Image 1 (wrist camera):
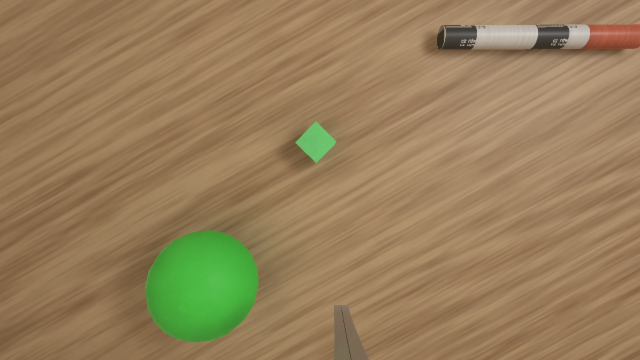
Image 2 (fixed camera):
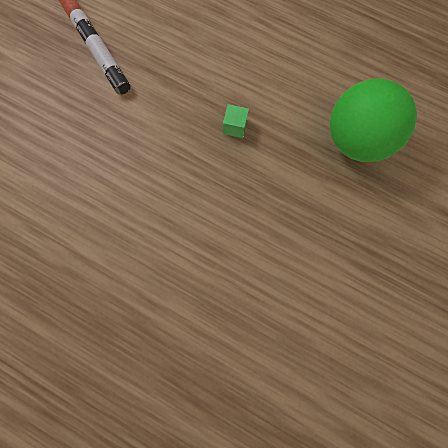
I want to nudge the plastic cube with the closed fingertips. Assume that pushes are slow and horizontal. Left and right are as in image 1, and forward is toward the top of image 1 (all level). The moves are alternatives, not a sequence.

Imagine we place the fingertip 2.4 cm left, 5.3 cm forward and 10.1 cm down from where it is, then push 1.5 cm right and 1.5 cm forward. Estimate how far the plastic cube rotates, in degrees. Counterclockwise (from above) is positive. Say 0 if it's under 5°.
27

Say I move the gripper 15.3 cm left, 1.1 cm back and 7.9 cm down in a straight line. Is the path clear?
No.

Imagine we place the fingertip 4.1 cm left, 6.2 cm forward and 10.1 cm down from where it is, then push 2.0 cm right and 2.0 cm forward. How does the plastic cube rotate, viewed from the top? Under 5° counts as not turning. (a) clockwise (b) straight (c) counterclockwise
a
